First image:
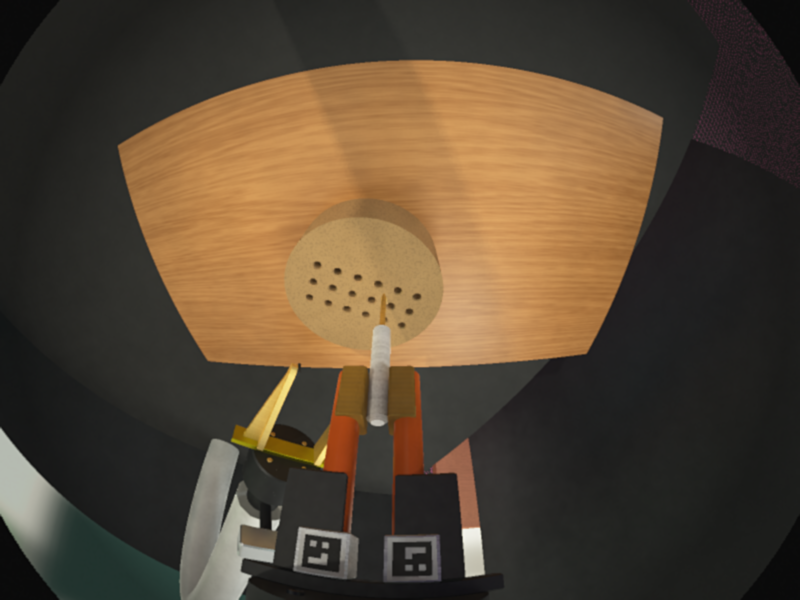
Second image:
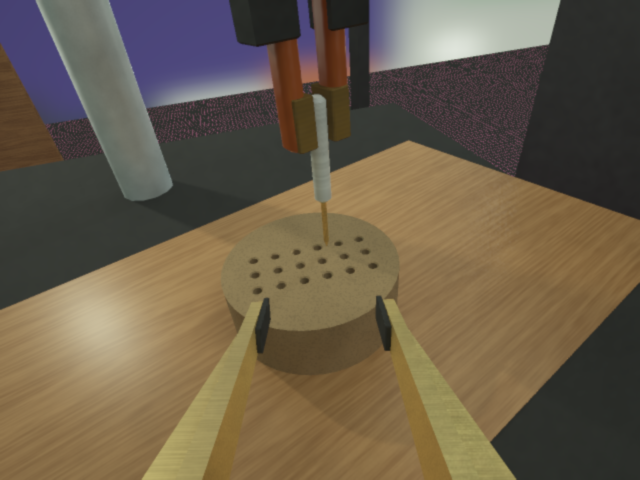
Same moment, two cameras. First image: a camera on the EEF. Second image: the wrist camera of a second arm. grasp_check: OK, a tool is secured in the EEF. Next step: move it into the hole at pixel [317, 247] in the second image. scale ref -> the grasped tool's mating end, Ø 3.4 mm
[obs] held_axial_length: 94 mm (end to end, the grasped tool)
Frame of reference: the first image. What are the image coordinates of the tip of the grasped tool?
(384, 293)
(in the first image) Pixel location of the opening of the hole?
(378, 284)
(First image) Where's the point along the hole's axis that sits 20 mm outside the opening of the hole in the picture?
(375, 303)
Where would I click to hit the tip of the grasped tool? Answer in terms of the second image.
(326, 246)
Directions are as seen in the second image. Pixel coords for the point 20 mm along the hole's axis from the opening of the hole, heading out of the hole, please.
(314, 221)
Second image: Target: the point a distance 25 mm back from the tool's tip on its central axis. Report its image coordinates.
(324, 213)
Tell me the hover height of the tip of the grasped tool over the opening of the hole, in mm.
2.1
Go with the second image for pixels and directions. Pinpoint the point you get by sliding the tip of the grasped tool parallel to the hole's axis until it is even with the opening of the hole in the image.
(327, 248)
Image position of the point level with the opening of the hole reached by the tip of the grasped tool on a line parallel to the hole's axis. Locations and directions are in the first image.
(384, 291)
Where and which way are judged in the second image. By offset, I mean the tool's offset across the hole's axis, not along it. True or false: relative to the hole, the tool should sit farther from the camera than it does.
True
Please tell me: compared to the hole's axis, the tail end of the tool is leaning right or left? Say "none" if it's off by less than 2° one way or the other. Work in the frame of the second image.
none
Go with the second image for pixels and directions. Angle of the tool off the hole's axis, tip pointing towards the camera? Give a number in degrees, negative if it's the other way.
0
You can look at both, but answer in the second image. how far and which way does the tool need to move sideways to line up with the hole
6.1 mm left
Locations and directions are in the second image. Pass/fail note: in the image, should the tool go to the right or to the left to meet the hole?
To the left
